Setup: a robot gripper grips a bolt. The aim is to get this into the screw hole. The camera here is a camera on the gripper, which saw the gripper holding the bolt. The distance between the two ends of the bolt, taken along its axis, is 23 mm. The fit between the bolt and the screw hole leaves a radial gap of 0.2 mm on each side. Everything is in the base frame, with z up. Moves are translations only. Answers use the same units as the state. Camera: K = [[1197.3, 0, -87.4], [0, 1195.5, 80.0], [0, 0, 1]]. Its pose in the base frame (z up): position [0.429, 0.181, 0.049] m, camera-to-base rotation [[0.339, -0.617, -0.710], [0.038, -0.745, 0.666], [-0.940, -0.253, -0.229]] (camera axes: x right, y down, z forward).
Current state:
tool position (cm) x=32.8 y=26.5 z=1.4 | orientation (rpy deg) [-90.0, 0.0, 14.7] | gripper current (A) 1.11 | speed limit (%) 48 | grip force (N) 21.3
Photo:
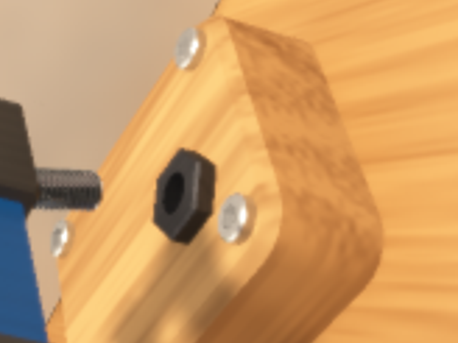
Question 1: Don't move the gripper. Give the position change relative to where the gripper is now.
x=0.0 y=0.0 z=0.0

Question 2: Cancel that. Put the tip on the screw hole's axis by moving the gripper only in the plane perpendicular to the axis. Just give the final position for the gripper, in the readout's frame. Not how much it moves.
x=32.6 y=26.9 z=1.4
